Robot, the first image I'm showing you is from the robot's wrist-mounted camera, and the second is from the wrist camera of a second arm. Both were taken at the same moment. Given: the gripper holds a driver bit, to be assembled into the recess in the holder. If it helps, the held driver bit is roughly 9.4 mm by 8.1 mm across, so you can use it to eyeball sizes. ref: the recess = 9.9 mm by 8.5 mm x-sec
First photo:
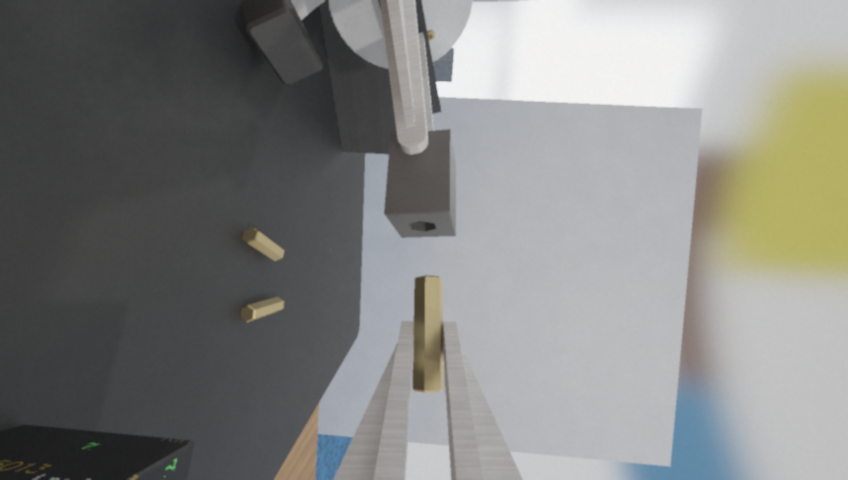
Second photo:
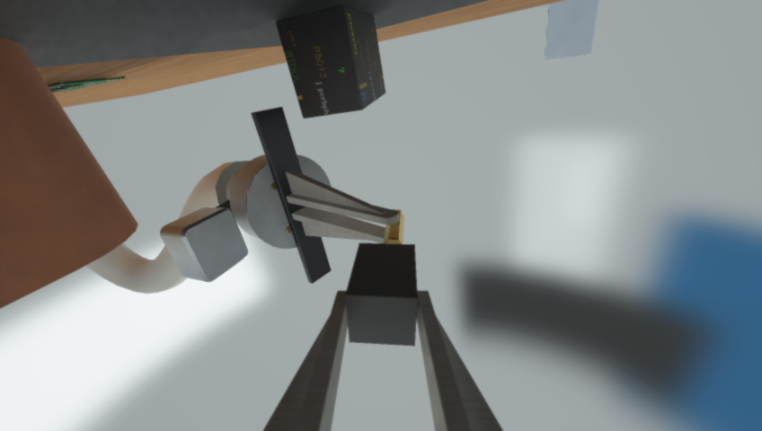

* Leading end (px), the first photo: [428, 277]
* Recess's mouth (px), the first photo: [422, 226]
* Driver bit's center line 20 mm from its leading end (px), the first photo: [428, 344]
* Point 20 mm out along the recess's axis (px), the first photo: [420, 286]
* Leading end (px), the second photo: [392, 246]
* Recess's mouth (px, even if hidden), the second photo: [387, 264]
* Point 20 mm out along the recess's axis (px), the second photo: [389, 238]
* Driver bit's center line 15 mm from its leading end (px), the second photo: [394, 230]
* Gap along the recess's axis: 16.9 mm
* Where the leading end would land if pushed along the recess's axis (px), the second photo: [391, 268]
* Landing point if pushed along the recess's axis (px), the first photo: [430, 228]
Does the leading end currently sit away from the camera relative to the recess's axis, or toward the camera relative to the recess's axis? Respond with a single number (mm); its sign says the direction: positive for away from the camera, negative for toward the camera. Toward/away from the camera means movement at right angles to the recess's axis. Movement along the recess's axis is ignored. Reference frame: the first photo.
+1.2
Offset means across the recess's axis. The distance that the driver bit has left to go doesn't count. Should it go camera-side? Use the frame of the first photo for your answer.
Yes.
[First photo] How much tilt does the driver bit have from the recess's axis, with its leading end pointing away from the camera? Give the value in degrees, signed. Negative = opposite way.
0
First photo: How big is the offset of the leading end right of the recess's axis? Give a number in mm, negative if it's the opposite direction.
+2.5
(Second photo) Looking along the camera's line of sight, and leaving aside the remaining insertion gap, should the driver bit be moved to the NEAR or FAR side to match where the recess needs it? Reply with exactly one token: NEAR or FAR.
NEAR
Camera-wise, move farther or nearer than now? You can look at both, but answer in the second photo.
Nearer
